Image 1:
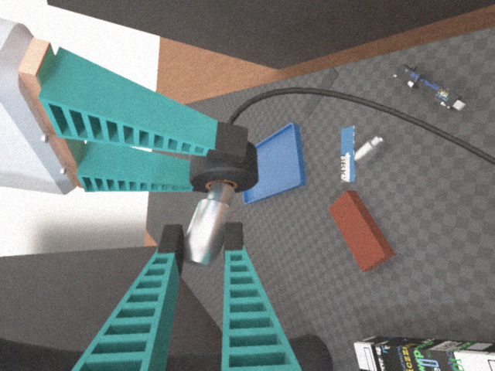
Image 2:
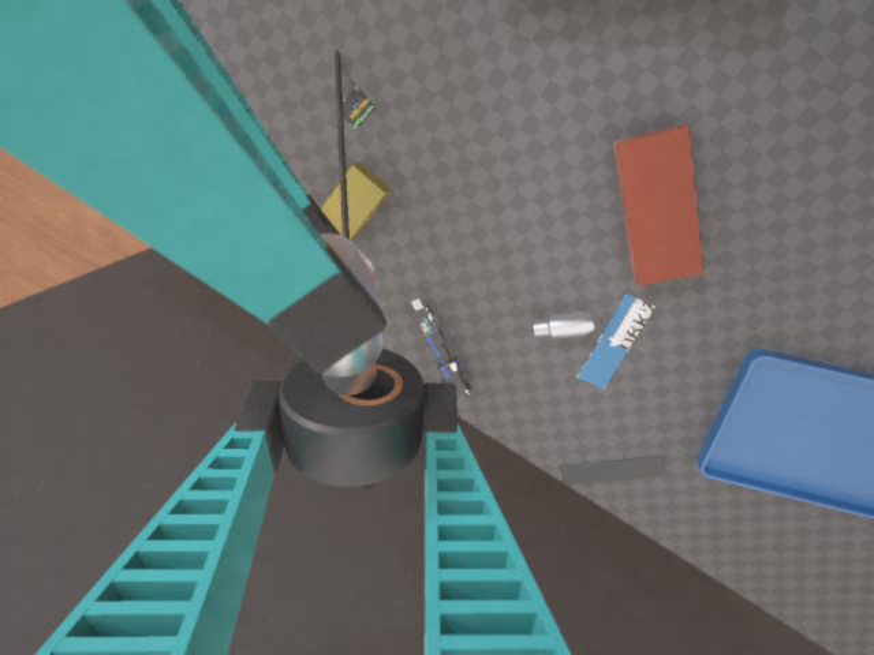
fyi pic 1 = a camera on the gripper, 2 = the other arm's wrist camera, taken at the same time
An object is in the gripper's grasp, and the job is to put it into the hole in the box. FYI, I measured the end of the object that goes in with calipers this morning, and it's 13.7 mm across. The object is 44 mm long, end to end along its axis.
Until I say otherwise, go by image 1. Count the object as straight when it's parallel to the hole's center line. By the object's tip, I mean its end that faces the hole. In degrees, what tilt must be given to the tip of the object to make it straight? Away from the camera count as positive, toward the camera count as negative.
-8°

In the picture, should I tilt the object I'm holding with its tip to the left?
Yes

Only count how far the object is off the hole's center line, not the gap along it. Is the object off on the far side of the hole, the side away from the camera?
No

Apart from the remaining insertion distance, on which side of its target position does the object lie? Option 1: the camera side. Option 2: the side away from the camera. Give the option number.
1

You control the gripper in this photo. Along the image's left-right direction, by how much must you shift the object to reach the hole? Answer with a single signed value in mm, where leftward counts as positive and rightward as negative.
+1 mm

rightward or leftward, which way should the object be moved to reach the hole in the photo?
leftward

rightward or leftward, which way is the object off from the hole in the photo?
rightward
